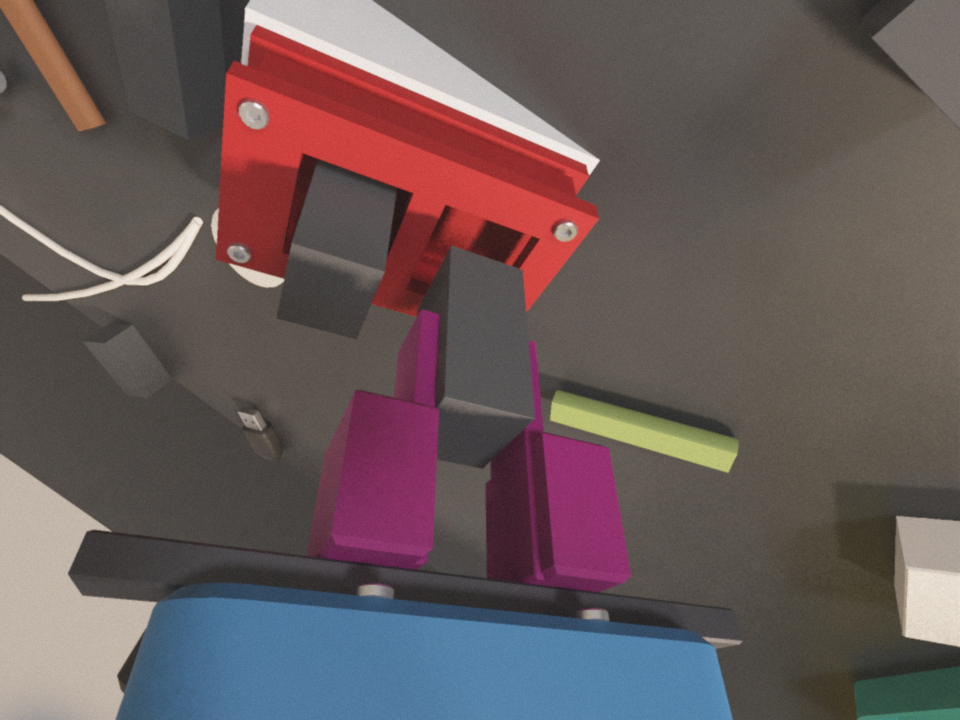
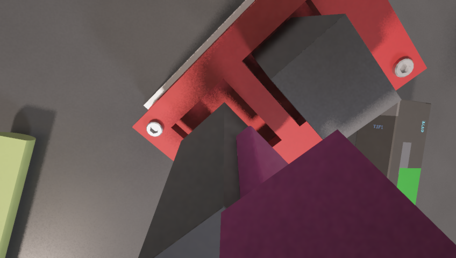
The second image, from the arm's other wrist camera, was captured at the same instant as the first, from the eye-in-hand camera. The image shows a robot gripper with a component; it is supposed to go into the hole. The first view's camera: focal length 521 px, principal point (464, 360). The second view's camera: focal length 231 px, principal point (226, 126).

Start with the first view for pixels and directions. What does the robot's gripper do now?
It's lined up and straight, so guide it straight in.
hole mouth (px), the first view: (469, 265)
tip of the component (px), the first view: (467, 290)
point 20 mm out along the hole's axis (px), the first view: (468, 326)
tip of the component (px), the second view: (228, 147)
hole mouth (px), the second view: (227, 133)
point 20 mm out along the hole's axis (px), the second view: (227, 168)
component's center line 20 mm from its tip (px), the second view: (230, 191)
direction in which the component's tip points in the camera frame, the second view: [-0.01, -0.41, 0.91]
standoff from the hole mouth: 9.2 mm
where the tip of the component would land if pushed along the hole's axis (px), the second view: (228, 133)
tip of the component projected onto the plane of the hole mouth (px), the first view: (467, 264)
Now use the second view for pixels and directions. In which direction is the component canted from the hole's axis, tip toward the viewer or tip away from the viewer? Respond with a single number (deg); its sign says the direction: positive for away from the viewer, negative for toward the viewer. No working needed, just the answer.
-0.1
